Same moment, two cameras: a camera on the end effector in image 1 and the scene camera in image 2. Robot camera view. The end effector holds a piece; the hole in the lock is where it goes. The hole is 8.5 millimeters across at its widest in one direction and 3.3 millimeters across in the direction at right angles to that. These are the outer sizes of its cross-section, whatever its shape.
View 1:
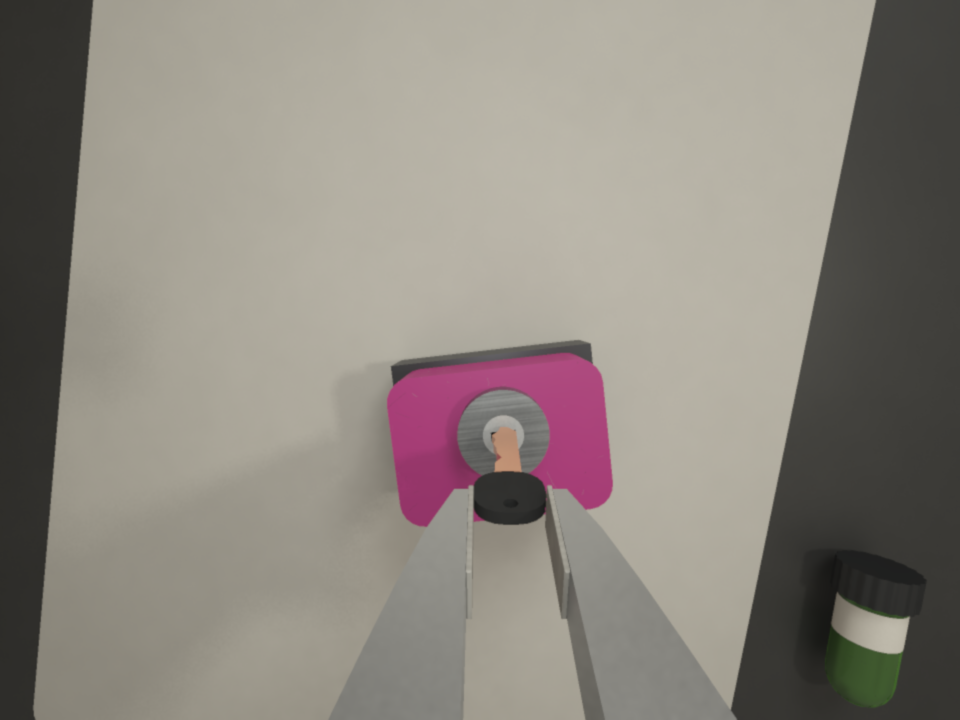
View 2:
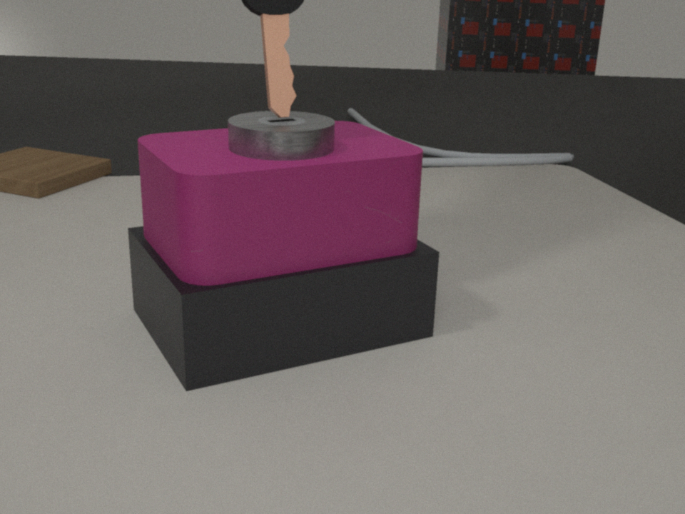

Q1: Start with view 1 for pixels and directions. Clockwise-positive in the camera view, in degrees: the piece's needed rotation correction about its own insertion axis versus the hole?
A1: -7°
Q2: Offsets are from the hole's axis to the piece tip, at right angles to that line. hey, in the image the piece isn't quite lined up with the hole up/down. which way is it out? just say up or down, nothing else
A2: up
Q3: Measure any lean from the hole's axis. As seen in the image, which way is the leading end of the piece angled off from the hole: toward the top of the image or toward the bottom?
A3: top
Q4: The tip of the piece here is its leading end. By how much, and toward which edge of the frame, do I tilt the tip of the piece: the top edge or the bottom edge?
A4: 15° toward the bottom edge
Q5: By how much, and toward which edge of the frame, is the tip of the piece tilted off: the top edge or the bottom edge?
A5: 15° toward the top edge
